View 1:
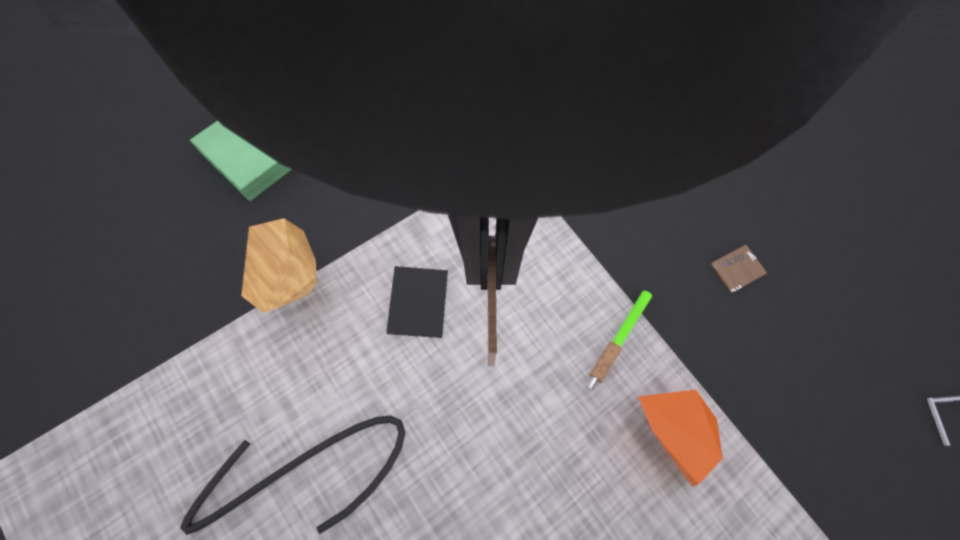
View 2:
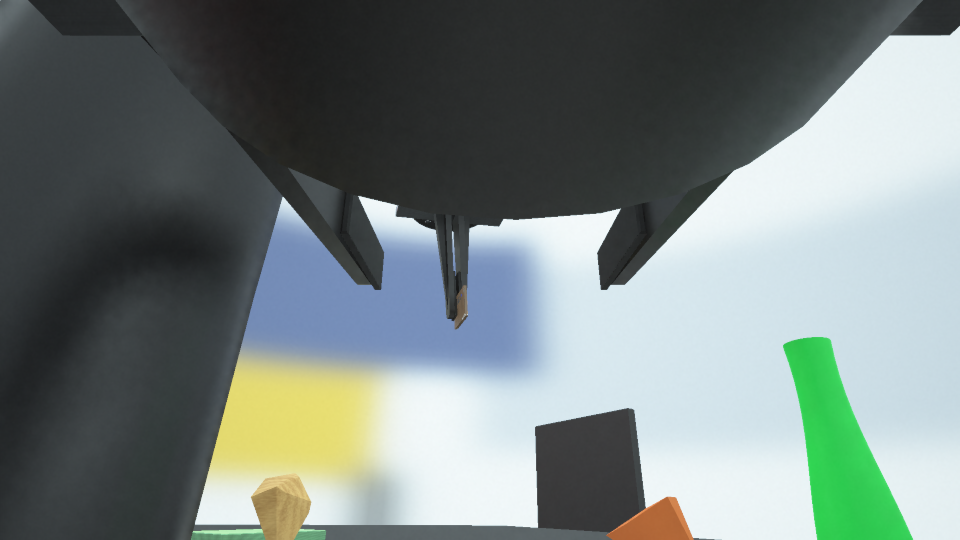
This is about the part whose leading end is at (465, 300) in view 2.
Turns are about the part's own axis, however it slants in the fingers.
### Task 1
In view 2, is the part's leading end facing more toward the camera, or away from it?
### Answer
toward
